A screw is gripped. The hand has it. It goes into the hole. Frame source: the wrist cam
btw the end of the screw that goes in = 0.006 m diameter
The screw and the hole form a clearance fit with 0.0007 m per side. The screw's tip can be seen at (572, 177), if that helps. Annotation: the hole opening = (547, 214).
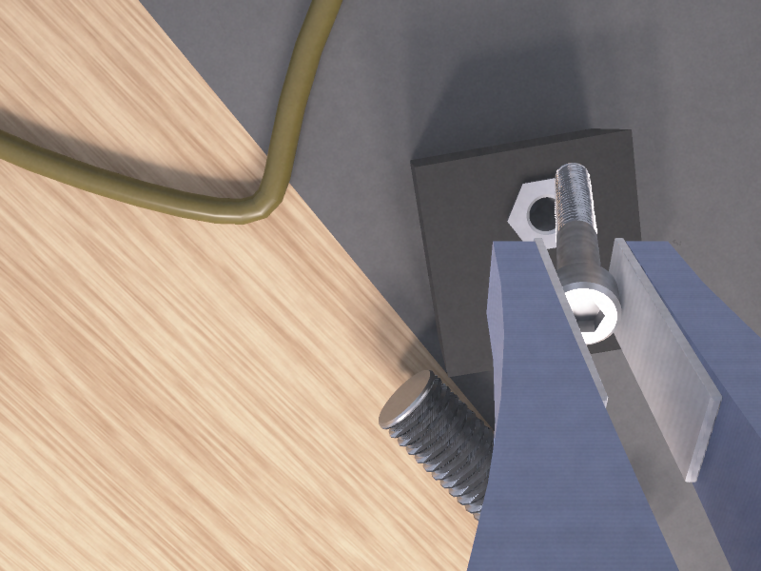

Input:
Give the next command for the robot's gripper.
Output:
Swing the screw's back end 11 deg to the right and 18 deg toward the top of the picture, pivoting on its tip. Shift the screw 3 mm to the right and 10 mm toward the bottom of the picture. Then slide it straight in.
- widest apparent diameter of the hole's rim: 35 px
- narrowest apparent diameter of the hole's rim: 33 px
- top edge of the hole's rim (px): (547, 197)
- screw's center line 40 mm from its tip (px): (581, 299)
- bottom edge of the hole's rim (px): (546, 231)
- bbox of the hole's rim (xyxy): [529, 197, 564, 231]
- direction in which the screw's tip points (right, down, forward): [0.19, -0.52, 0.83]
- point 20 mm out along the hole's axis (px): (570, 227)
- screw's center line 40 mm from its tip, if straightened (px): (657, 202)
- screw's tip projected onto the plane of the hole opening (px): (536, 167)
